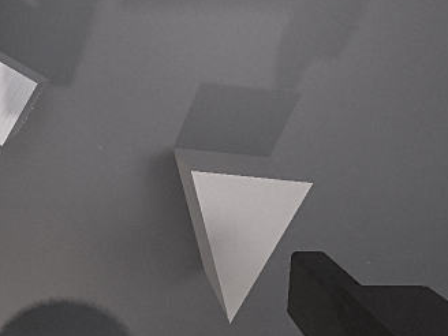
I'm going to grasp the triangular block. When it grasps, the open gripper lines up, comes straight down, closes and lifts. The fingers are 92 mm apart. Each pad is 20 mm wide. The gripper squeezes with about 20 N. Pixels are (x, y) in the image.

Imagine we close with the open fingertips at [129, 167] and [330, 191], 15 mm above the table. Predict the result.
It's held firmly, and lifts cleanly.
